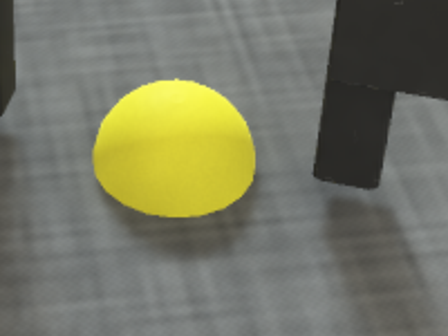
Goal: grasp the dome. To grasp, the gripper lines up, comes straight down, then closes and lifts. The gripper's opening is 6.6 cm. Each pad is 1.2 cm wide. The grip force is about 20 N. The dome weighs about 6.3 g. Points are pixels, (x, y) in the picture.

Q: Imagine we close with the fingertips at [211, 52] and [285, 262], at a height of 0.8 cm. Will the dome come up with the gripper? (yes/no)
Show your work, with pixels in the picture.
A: Way in: clear.
The fingers overlap it by 0.8 cm from their tips.
They meet a corner or a slope.
That's too steep for friction to hold.
Answer: no
